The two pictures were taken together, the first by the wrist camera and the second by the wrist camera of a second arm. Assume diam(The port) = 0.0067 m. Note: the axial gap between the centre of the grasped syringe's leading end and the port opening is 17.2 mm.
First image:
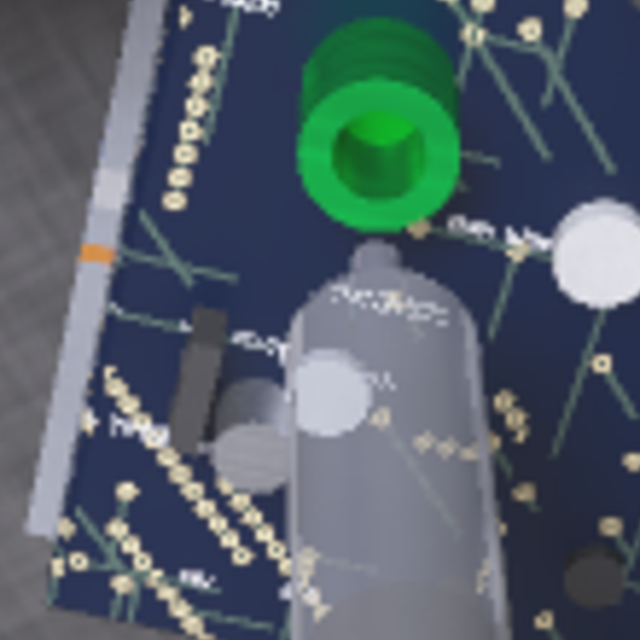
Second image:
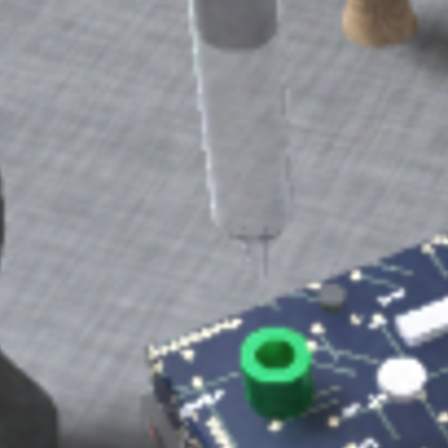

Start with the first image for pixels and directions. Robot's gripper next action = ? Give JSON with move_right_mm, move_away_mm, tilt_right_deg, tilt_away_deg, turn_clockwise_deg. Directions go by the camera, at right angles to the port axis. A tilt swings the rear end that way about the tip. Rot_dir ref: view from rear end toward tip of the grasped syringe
{"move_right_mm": 0.2, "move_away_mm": 1.5, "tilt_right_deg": -2, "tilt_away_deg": 0, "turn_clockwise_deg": 0}
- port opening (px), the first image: [379, 156]
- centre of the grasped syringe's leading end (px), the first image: [376, 261]
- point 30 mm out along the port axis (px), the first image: [377, 388]
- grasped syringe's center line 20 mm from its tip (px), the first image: [387, 431]
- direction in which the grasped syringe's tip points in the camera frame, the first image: [-0.04, -0.68, 0.73]
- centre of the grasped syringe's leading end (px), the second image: [258, 271]
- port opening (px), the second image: [275, 354]
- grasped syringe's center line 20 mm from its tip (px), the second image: [249, 165]
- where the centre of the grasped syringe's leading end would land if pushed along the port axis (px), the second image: [268, 349]
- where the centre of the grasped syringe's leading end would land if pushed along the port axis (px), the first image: [377, 135]
